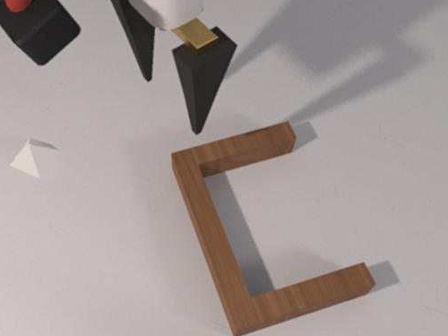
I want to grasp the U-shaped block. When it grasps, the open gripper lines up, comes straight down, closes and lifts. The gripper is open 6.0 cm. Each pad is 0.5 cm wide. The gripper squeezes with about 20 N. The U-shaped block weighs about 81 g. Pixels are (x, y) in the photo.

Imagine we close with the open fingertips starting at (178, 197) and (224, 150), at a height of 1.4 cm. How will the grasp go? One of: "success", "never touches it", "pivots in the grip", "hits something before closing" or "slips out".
hits something before closing
